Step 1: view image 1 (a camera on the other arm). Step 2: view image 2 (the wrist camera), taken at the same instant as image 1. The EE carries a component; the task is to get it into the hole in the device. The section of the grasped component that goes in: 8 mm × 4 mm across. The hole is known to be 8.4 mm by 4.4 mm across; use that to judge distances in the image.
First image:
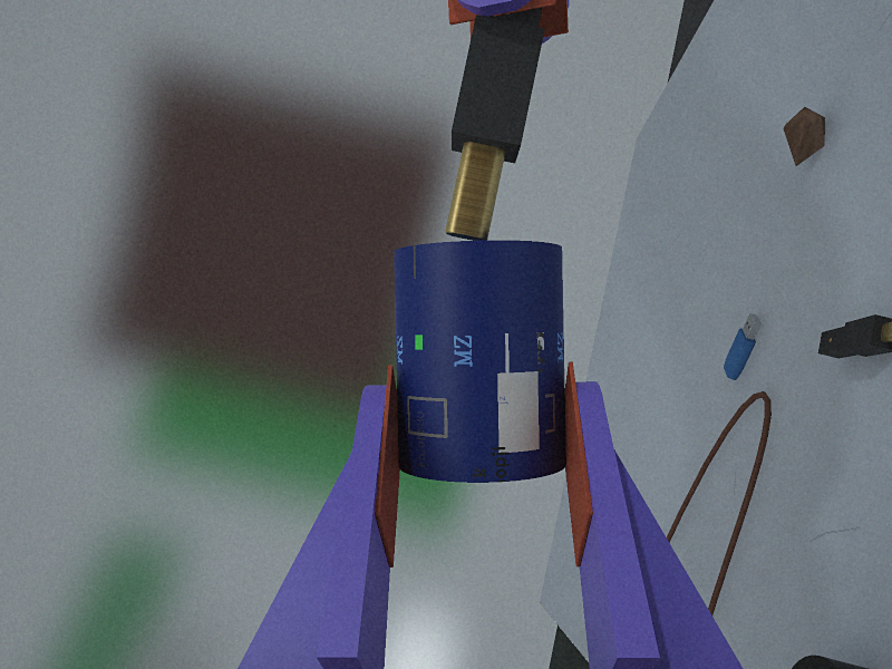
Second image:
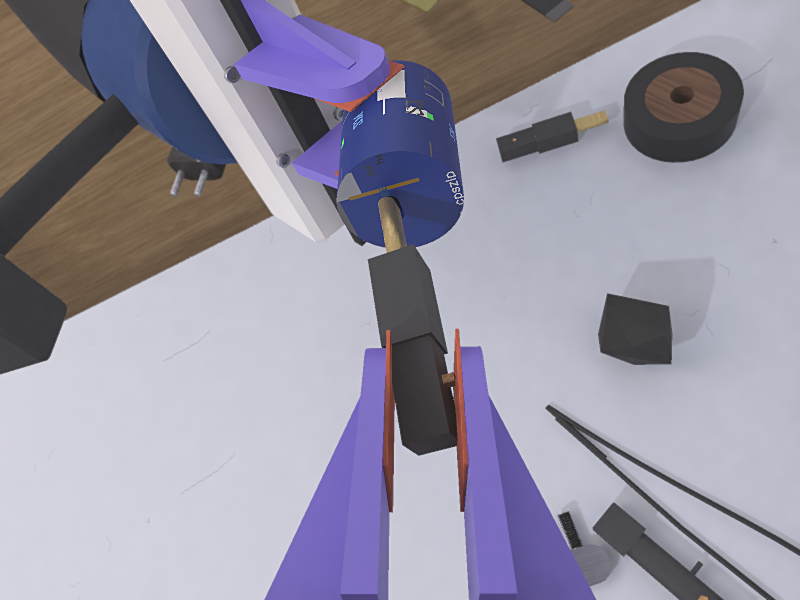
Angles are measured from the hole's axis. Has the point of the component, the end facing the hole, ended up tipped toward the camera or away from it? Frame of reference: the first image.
Toward the camera
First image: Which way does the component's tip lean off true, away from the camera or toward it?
Toward
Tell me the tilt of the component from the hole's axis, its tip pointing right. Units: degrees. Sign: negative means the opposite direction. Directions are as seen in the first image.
-13
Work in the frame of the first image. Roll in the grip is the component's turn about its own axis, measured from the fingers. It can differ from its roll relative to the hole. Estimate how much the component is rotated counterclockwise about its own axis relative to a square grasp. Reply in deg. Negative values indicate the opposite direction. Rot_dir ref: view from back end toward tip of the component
17
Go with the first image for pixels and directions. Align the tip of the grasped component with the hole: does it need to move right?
yes
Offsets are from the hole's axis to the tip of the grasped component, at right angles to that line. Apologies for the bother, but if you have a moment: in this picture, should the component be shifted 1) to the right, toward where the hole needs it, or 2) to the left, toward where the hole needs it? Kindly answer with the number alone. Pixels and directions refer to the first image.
1
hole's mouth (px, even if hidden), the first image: (482, 249)
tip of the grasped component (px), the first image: (465, 237)
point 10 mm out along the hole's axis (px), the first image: (481, 194)
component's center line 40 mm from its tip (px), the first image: (509, 29)
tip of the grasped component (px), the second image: (388, 206)
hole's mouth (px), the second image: (393, 208)
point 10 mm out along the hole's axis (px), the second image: (393, 237)
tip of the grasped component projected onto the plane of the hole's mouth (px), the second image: (388, 200)
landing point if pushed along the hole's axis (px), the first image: (466, 249)
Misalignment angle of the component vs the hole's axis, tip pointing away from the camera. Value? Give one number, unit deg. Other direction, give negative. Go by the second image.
-11
